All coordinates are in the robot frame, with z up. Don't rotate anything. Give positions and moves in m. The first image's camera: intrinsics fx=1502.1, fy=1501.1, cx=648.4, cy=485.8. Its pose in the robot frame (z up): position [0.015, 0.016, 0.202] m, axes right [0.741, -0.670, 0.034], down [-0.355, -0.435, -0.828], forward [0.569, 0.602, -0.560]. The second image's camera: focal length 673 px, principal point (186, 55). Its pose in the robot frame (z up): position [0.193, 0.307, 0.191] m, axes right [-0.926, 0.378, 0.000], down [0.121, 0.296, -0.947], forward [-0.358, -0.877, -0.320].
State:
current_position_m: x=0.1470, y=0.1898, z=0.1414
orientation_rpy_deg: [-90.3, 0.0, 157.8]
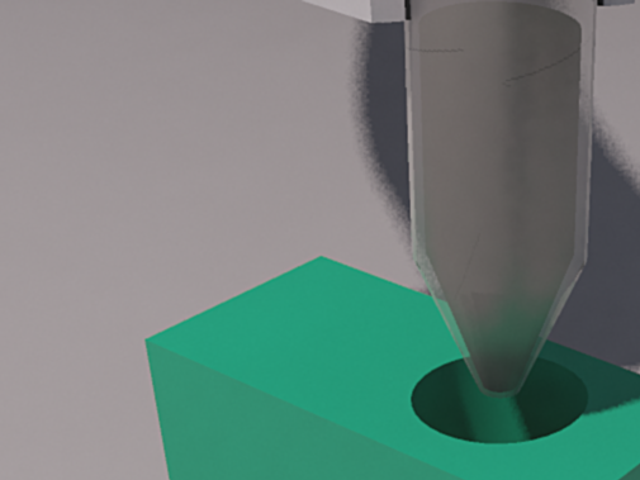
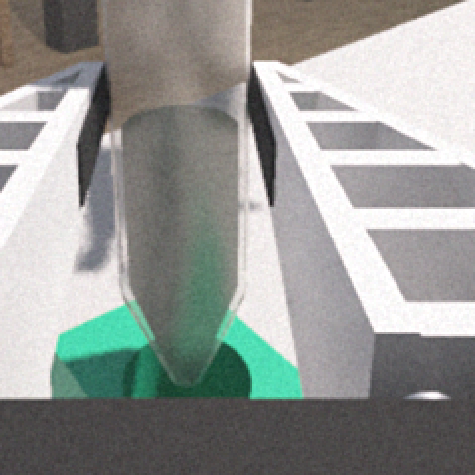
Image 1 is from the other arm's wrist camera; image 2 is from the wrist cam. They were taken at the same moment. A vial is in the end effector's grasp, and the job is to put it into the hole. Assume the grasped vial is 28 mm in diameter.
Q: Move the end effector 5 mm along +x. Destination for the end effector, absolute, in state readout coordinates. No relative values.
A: x=0.1520, y=0.1898, z=0.1414

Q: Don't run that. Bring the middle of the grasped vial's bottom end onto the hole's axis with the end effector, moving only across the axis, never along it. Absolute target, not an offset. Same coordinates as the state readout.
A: x=0.1467, y=0.1894, z=0.1414
